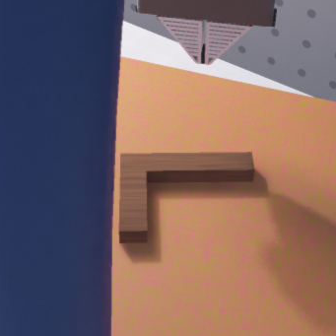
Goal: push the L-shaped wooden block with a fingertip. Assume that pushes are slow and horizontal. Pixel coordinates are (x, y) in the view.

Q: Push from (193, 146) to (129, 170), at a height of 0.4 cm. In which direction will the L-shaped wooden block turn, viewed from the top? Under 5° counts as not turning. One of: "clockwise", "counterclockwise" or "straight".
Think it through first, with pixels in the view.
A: In the view, it goes mostly left.
The center of mass is at (167, 181).
The push's line passes above the center of mass.
Pushing left, above the center of mass, turns it counterclockwise.
Answer: counterclockwise
